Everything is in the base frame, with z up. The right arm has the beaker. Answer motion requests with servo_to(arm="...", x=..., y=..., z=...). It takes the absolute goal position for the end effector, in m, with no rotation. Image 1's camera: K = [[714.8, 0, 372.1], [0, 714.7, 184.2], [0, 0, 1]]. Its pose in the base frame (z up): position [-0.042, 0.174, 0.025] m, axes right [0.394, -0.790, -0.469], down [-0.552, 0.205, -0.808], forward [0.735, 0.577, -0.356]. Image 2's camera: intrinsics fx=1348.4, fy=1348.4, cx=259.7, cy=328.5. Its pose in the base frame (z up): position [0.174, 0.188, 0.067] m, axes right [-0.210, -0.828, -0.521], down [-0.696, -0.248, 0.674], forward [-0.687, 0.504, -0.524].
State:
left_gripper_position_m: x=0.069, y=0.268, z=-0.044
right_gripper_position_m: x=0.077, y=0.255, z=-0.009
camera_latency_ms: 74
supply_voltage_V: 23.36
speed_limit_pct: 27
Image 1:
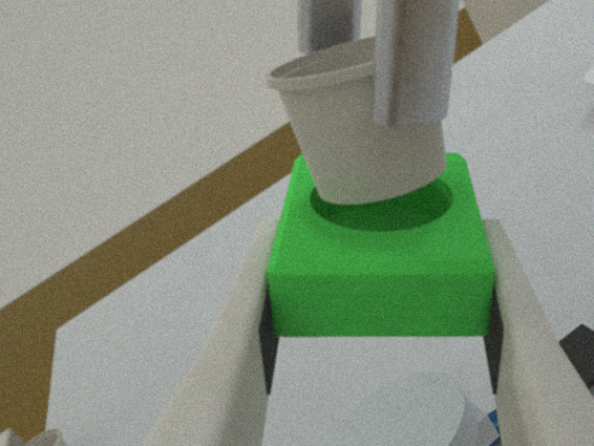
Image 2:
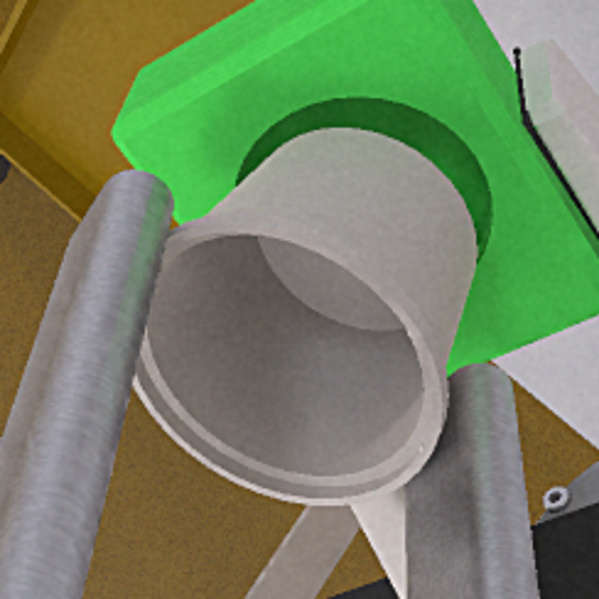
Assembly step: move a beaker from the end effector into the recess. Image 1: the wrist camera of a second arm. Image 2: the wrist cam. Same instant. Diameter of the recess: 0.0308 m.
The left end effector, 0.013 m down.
servo_to(arm="left", x=0.069, y=0.268, z=-0.057)
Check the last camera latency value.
74 ms
